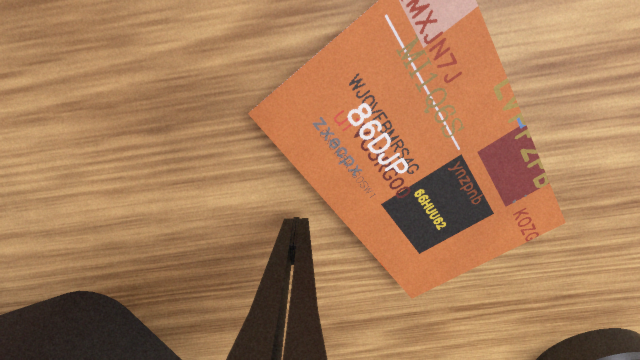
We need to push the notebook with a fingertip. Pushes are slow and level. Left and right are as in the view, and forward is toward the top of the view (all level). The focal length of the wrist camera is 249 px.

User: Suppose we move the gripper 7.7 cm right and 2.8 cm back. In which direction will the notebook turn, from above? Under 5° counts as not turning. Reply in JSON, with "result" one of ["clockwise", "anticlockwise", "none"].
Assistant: {"result": "anticlockwise"}
